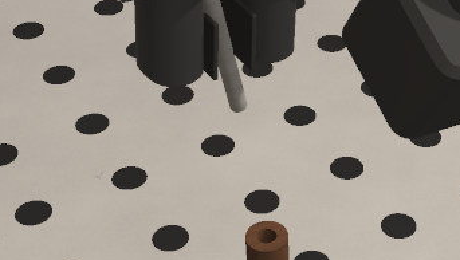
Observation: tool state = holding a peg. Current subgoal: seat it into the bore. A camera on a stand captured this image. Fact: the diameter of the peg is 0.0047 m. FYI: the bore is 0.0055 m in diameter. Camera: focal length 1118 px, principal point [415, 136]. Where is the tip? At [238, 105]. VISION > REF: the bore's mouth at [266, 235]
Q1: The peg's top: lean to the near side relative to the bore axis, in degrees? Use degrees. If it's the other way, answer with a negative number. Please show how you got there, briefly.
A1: Tip at [238, 105]
30 mm back along its center line: [218, 31]
If it were straight, that would be at [232, 10]
The difference has a component of 16.6 px to the near side
At about 2.35 px/mm, that's 16.6 / 2.35 = 7.1 mm
Its top leans asin(7.1 / 30) = 14° that way, so its tip points to the far side
Final answer: 14
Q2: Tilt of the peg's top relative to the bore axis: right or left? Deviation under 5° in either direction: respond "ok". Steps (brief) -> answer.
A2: Tip at [238, 105]
30 mm back along its center line: [218, 31]
If it were straight, that would be at [232, 10]
The difference has a component of 15.3 px left
At about 4.16 px/mm, that's 15.3 / 4.16 = 3.7 mm
Its top leans asin(3.7 / 30) = 7° that way, so its tip points right
Final answer: left
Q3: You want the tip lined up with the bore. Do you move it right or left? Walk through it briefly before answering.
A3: Tip at [238, 105], bore at [266, 235]
Gap along the axis ≈ 40.3 mm
Pushed straight in, it lands at [245, 214]
Its miss has a component of 20.0 px left
Scale that way ≈ 3.56 px/mm
Offset = 20.0 / 3.56 = 5.6 mm
Final answer: right
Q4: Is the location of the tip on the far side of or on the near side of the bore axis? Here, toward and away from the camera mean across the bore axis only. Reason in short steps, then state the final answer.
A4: Tip at [238, 105], bore at [266, 235]
Gap along the axis ≈ 40.3 mm
Pushed straight in, it lands at [245, 214]
Its miss has a component of 22.9 px to the far side
Scale that way ≈ 2.5 px/mm
Offset = 22.9 / 2.5 = 9.2 mm
Final answer: far side
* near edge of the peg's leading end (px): [239, 112]
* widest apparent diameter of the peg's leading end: 18 px
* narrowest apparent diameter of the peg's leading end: 14 px
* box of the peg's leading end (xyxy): [229, 98, 247, 112]
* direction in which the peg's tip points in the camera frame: [0.04, 0.57, 0.82]
